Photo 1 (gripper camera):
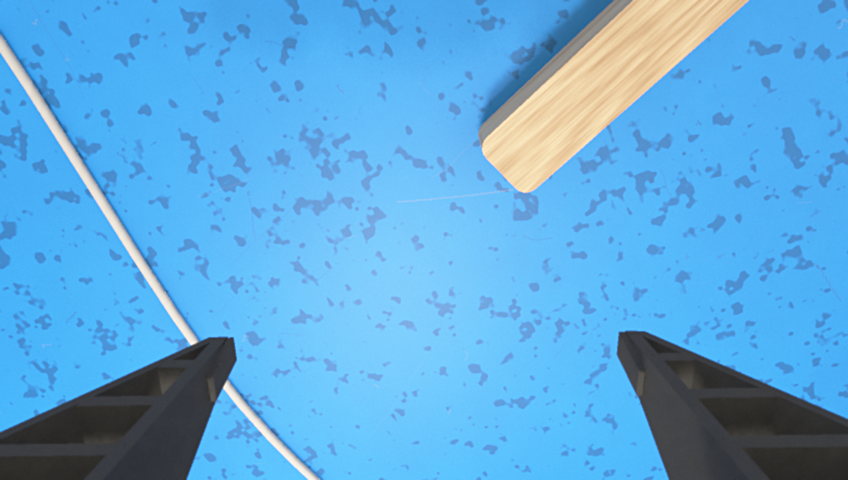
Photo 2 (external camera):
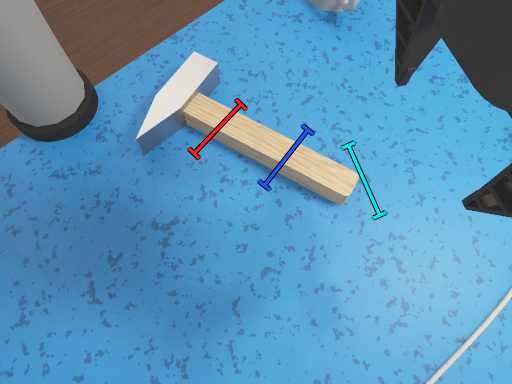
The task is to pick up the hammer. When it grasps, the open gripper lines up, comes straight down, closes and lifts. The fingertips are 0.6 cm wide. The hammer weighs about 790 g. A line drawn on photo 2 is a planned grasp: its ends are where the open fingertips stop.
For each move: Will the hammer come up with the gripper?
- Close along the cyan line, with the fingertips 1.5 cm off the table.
No.
